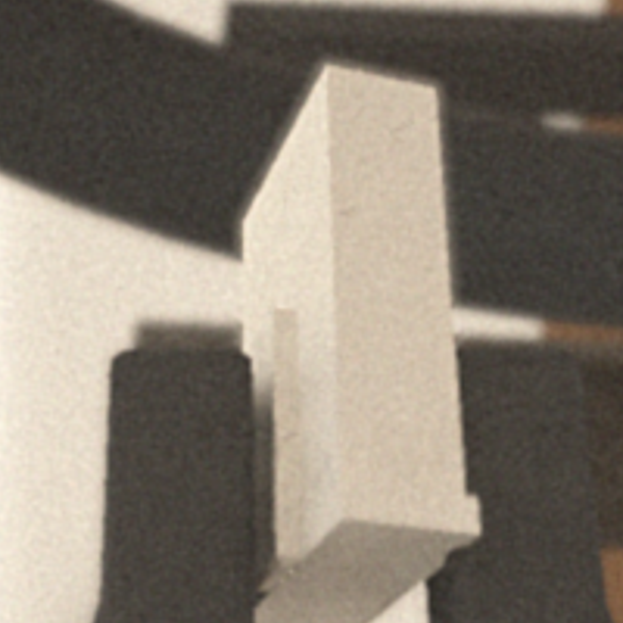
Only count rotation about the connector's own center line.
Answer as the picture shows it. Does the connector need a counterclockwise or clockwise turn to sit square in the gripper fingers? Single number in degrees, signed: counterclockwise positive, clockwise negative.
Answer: +17

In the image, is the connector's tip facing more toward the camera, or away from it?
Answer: Away

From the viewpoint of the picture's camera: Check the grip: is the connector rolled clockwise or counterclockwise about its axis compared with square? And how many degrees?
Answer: Clockwise, 17°

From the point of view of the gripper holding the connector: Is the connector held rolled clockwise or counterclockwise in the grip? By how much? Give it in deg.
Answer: Clockwise, 17°

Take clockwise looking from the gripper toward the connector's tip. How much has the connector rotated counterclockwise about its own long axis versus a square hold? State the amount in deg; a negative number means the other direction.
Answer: -17
